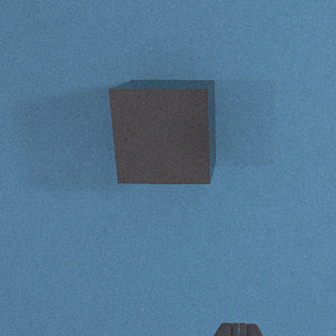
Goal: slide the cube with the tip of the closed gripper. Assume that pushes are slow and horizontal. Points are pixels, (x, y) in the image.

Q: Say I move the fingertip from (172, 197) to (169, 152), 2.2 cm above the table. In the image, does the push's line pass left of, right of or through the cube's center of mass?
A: Through it

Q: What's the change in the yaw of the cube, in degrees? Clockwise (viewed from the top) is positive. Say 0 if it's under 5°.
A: 0
